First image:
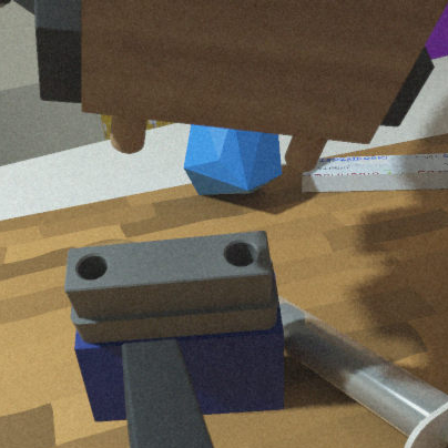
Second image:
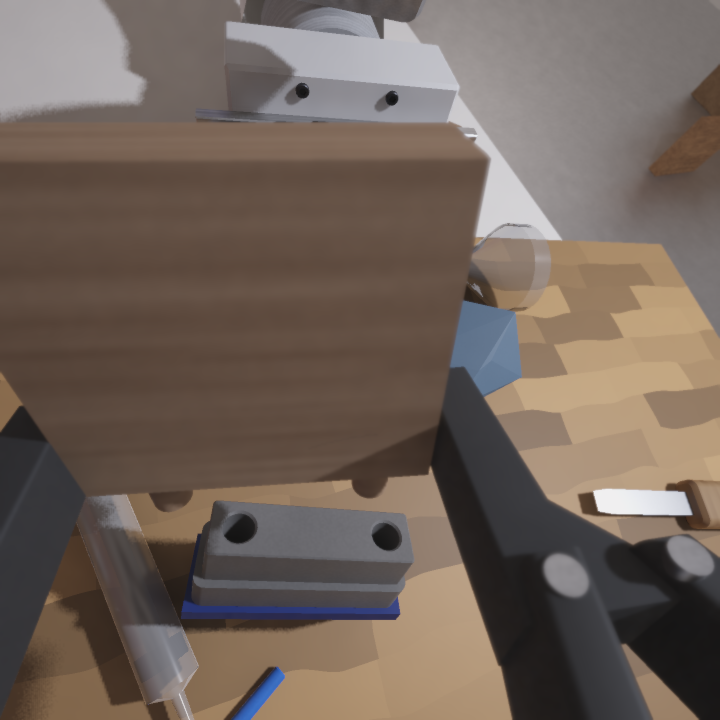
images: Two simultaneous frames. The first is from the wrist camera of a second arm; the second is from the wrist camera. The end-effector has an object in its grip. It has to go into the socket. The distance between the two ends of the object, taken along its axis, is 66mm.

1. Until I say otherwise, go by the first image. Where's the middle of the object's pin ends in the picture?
(215, 153)
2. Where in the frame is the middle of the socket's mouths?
(165, 259)
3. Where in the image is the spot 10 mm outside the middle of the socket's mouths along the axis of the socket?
(160, 235)
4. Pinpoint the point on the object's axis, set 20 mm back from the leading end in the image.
(236, 72)
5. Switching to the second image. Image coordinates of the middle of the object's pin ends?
(273, 490)
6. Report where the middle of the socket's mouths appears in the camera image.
(315, 531)
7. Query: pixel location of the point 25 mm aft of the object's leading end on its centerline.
(257, 405)
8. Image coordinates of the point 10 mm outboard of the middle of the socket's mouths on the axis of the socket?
(324, 510)
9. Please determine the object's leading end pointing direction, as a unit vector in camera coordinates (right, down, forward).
[-0.02, 0.77, 0.64]
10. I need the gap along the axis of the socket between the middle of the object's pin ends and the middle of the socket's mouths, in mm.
27.6
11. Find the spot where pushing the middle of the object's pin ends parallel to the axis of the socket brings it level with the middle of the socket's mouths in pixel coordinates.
(256, 555)
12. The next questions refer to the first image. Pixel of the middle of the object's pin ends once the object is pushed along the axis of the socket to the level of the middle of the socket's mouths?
(220, 233)
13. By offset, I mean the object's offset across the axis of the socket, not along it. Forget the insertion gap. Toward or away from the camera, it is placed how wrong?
Too far away from the camera
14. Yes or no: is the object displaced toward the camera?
No
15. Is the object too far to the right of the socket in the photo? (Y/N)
Y
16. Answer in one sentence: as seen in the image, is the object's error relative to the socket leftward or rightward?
Its error is rightward.
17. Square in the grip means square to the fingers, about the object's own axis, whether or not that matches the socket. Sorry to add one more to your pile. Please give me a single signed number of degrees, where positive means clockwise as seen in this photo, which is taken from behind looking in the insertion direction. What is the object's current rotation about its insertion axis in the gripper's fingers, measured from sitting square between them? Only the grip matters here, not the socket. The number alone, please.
4
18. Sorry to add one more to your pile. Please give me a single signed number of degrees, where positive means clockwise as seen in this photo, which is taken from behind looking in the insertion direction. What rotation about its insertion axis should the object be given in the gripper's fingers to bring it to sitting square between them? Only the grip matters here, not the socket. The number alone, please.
-4
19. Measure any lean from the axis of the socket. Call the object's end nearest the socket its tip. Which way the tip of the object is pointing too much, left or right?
It points too much to the left.
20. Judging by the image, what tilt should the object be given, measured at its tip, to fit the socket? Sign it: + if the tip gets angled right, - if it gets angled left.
15°
